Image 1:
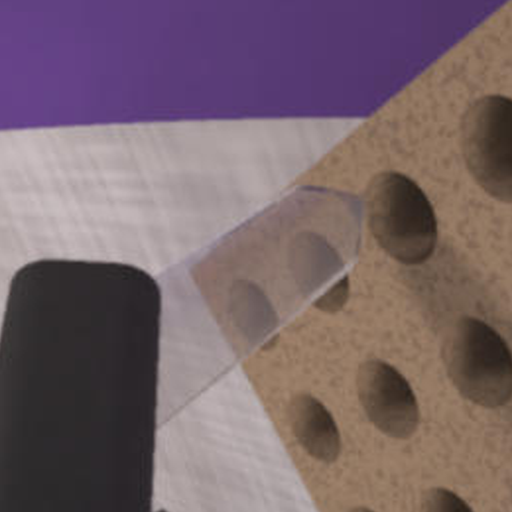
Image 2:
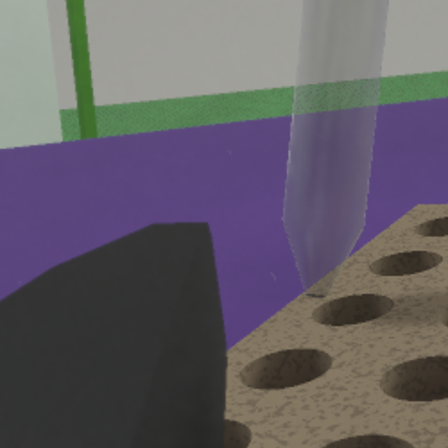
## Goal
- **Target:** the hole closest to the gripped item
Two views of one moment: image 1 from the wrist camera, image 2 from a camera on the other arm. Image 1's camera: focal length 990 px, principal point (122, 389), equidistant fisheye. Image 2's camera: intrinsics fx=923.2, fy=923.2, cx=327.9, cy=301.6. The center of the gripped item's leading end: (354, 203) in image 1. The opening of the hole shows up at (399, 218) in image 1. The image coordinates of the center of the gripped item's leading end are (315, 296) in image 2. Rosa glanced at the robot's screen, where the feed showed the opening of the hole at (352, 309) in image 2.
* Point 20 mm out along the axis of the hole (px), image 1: (303, 264)
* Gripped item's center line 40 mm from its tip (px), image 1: (208, 312)
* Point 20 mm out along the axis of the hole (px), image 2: (334, 201)
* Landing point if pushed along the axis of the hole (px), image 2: (319, 315)
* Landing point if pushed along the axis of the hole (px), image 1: (371, 196)
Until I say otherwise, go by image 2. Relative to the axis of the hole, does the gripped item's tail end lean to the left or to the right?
Right
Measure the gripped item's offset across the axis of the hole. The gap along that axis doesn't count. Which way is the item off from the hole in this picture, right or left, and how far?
Left, 6.0 mm
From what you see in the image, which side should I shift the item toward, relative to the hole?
The right
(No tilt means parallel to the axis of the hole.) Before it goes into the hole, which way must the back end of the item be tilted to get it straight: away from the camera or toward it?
The back end must be tilted 9.6° toward the camera.
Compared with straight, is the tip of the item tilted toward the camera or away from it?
The tip is tilted 9.6° toward the camera.
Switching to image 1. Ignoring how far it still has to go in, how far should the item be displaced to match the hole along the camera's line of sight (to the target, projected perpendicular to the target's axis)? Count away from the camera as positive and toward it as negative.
-3.7 mm
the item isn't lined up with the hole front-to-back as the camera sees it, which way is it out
back, away from the camera
